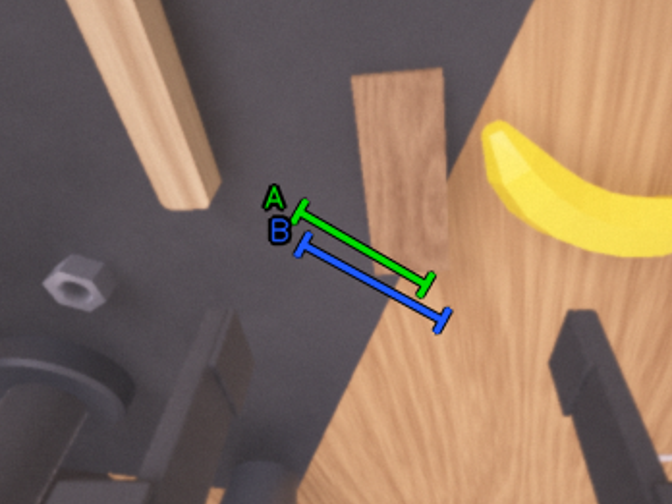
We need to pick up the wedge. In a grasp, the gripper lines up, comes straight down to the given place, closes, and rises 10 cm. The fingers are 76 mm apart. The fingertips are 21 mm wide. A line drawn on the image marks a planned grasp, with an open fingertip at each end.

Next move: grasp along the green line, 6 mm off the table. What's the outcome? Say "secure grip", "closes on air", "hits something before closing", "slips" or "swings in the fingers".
slips
